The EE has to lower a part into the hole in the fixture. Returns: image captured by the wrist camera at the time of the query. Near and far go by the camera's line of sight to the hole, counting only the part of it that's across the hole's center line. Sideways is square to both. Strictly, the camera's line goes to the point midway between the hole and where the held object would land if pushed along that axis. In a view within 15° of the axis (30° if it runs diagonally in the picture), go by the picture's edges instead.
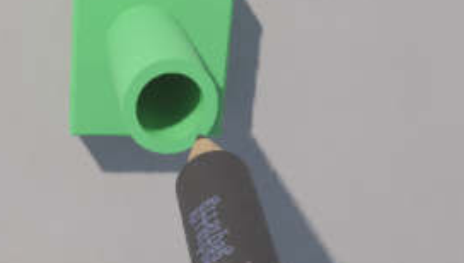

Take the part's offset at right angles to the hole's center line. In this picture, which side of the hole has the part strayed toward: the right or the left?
It has strayed toward the right.

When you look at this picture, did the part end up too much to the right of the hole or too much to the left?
right

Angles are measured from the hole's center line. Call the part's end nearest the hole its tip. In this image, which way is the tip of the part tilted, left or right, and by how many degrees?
Right, 4 degrees

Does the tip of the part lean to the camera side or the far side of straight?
It leans to the camera side, by 8°.
